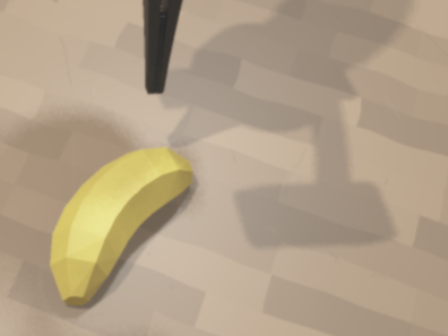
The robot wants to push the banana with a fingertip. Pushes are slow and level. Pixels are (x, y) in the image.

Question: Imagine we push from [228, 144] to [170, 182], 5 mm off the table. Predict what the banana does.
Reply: It slides along with almost no turn.

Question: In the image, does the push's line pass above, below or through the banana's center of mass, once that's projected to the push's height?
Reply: Through it

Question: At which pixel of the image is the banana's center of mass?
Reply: [115, 210]
